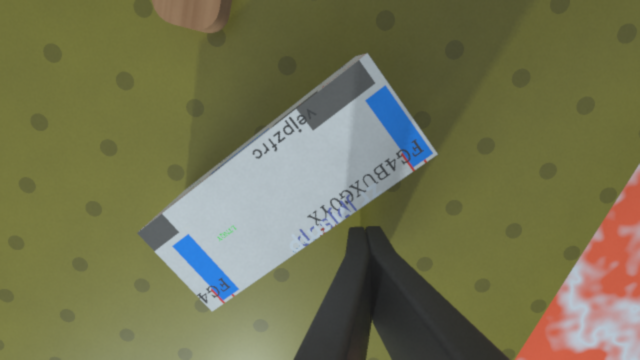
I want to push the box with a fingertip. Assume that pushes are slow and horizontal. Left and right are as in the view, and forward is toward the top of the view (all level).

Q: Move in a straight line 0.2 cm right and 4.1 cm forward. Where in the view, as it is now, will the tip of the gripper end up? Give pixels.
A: (378, 132)

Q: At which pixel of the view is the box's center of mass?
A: (288, 175)

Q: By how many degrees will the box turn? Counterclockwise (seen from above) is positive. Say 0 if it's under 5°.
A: 27
